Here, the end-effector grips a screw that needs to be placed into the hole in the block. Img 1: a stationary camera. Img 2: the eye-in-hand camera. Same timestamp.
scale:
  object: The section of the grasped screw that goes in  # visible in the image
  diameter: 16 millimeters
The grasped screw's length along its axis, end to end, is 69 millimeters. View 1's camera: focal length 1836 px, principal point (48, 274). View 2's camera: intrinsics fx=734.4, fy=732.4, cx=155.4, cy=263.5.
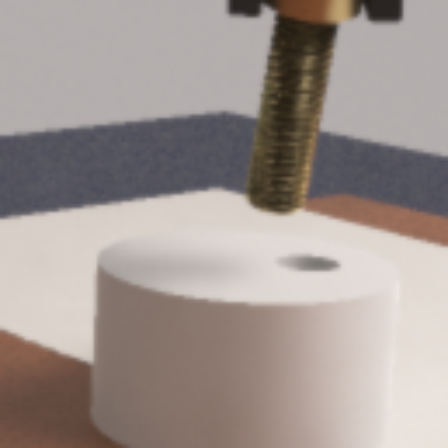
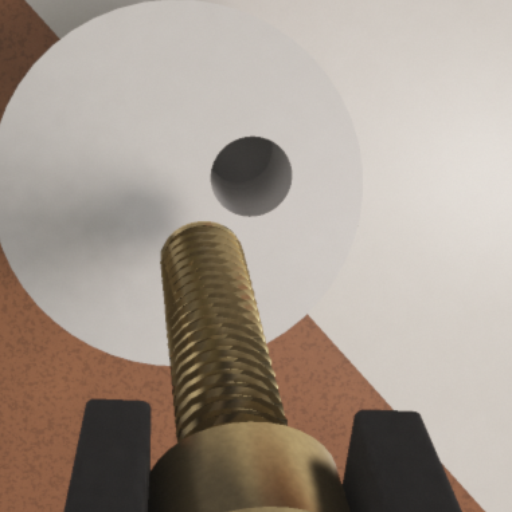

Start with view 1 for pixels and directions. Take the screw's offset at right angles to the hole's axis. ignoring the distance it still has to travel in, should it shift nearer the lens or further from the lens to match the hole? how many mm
further from the lens, 12.3 mm

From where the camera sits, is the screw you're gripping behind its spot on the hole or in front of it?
In front

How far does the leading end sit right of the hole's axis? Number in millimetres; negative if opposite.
-9.7

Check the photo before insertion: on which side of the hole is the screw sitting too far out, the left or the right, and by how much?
The left, 9.7 mm

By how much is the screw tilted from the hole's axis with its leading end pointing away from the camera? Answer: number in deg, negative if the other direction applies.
17

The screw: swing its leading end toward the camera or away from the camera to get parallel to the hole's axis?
Toward

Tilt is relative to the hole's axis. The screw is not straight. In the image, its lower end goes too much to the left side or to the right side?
left

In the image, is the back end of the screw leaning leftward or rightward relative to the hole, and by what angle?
Rightward, 6°
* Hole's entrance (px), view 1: (307, 263)
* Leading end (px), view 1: (274, 200)
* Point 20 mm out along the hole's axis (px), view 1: (313, 188)
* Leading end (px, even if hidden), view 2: (201, 254)
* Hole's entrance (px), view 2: (251, 177)
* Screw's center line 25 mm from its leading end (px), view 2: (215, 339)
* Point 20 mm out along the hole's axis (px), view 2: (260, 197)
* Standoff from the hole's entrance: 18.8 mm
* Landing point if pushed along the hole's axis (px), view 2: (199, 229)
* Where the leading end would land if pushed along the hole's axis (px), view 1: (269, 272)
